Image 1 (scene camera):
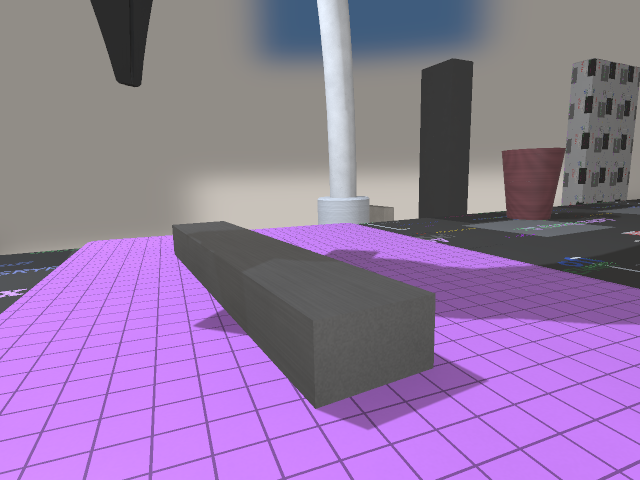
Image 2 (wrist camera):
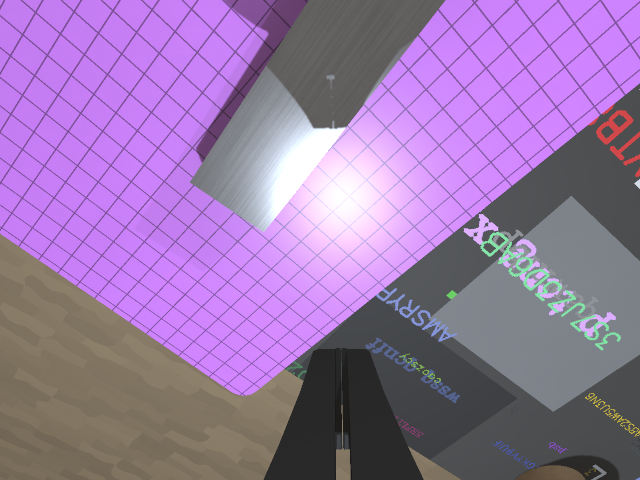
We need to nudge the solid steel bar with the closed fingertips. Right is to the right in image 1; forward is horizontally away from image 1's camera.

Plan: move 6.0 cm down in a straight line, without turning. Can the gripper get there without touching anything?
Yes.
